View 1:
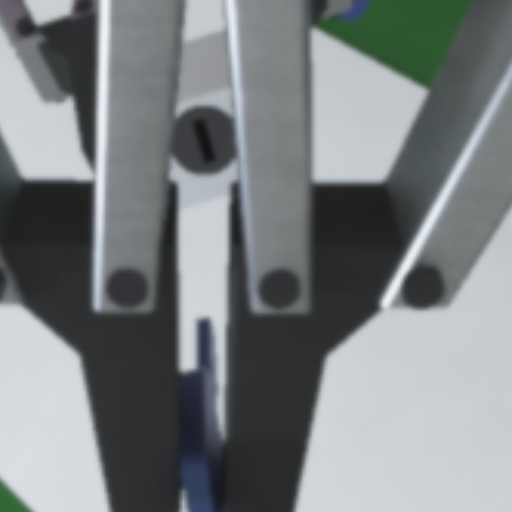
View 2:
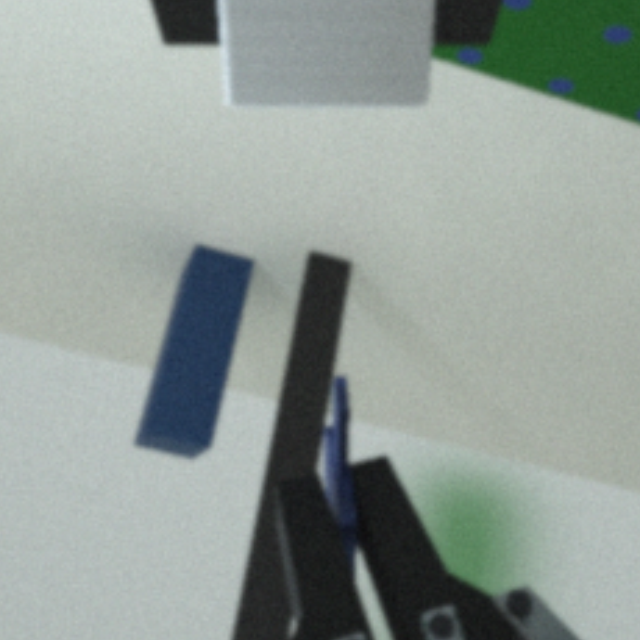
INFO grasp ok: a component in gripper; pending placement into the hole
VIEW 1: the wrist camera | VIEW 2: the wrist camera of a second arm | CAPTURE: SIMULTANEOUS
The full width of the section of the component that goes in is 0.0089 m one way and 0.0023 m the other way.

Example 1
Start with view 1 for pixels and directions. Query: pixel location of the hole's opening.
(204, 141)

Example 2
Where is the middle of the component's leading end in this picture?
(207, 329)

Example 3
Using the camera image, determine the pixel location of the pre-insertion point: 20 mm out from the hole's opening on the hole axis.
(204, 186)

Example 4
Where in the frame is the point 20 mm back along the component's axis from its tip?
(207, 408)

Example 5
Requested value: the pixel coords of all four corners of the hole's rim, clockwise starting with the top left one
(191, 121), (204, 117), (216, 160), (204, 163)

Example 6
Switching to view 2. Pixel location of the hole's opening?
(344, 84)

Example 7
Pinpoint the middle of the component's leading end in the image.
(341, 381)

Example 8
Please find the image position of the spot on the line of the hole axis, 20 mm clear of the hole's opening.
(343, 191)

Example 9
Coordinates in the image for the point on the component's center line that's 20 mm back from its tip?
(340, 452)

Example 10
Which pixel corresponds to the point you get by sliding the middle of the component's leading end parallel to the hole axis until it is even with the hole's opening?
(344, 78)

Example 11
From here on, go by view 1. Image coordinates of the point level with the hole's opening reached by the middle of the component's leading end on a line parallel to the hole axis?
(207, 152)

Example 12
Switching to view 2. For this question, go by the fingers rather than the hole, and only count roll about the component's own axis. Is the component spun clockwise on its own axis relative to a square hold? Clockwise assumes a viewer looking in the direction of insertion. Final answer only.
No

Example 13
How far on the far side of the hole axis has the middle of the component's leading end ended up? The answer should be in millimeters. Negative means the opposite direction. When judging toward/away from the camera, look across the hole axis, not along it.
2.4

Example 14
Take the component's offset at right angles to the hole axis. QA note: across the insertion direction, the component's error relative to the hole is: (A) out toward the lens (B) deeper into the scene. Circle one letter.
B

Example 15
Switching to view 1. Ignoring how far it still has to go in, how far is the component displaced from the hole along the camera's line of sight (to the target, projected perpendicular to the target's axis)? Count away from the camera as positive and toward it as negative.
+2.3 mm

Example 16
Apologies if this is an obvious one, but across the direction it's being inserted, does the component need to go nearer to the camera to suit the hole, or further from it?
nearer
